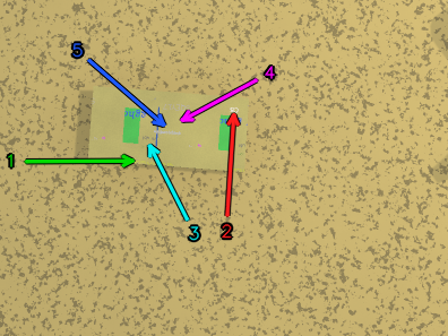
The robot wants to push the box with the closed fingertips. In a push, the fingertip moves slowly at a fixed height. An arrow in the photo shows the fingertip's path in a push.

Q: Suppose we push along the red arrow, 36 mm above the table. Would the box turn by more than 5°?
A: Yes.

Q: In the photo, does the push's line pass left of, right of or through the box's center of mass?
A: Right of it

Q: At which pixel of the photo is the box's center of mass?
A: (165, 129)

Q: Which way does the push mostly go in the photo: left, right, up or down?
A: up

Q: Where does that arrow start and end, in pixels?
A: From (227, 215) to (233, 115)
